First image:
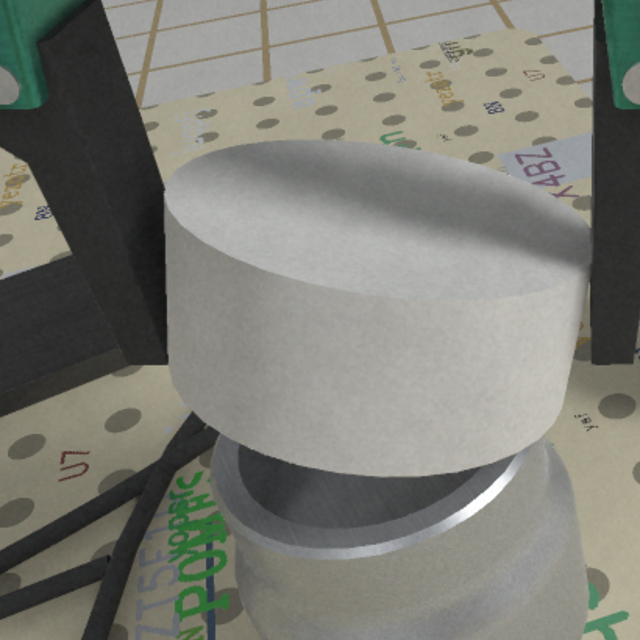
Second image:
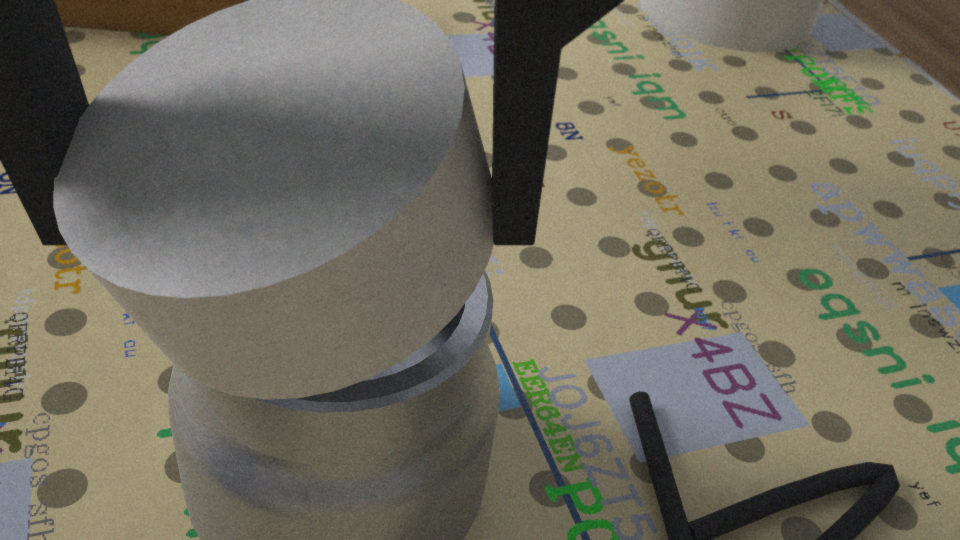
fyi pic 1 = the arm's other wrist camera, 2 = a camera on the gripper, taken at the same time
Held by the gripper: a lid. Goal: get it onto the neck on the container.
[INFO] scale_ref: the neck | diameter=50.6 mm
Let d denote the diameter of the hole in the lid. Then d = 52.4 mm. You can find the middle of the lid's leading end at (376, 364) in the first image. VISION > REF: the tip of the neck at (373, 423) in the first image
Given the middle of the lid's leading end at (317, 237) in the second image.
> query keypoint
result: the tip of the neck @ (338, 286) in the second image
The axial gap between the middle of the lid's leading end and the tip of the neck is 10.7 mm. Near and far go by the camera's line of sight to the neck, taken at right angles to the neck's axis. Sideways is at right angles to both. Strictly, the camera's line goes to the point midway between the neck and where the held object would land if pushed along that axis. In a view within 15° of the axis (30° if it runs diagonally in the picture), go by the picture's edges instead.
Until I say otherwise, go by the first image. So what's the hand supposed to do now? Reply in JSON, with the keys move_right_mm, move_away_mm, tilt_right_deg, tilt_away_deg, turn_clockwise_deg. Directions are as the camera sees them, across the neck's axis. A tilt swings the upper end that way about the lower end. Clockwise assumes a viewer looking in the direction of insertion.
{"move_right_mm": -3.1, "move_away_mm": 0.0, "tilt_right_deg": -20, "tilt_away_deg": -5, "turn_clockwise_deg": 0}
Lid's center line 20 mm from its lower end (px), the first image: (389, 237)
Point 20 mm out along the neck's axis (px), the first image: (338, 320)
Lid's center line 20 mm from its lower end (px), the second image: (268, 145)
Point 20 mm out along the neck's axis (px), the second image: (337, 185)
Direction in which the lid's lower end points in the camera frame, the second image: [0.19, 0.59, 0.78]
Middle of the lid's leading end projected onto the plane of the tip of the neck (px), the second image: (318, 289)
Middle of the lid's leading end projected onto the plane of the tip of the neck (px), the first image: (393, 417)
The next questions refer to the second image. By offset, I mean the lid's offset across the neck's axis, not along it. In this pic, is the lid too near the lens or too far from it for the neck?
Too near
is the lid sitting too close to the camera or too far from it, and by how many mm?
too close to the camera, 1 mm
